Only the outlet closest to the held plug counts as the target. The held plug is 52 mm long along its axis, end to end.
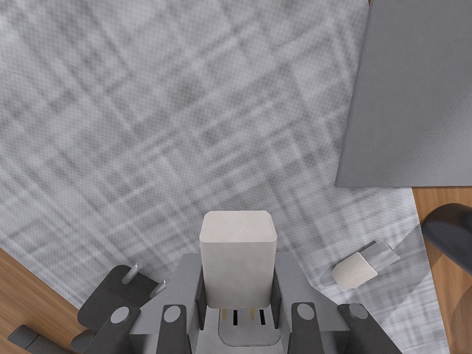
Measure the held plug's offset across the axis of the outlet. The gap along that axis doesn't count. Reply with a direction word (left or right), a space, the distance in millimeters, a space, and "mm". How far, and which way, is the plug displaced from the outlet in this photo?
left 5.0 mm
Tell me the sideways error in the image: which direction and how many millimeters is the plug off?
Left, 5.0 mm
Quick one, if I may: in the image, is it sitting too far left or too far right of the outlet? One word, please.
left
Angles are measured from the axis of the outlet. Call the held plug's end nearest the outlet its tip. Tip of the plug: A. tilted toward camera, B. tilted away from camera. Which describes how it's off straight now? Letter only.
B
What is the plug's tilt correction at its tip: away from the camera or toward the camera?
The tip needs 3° toward the camera.
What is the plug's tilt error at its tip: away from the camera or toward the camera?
The tip is off by 3° away from the camera.
